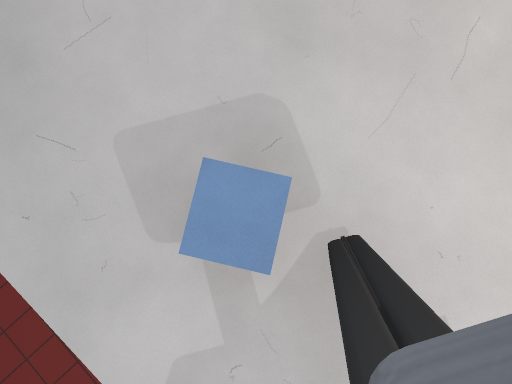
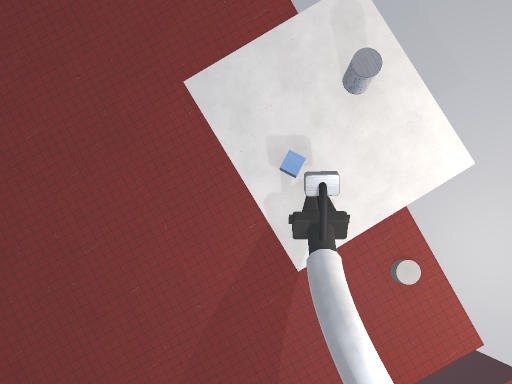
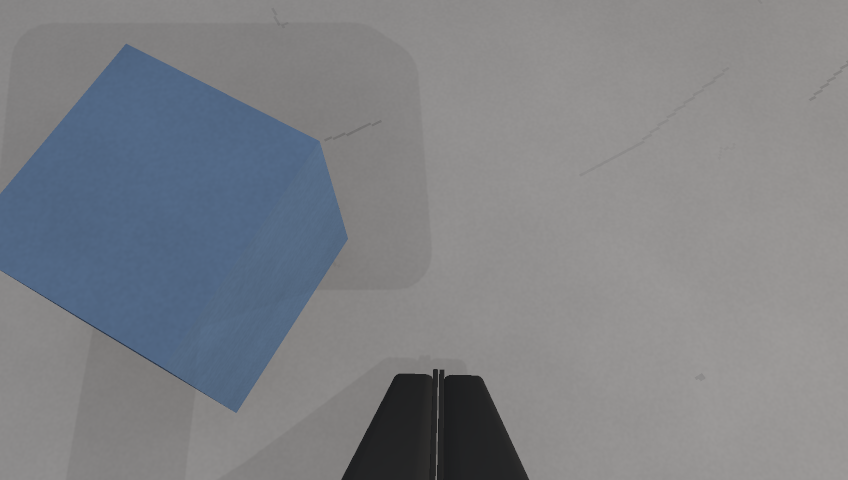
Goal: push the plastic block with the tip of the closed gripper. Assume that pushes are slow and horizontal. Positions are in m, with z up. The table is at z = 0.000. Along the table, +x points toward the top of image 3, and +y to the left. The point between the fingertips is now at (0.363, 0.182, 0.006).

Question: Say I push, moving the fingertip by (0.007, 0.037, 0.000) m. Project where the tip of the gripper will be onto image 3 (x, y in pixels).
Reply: (226, 361)

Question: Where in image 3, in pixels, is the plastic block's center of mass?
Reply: (185, 241)

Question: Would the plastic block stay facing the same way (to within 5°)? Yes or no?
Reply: No
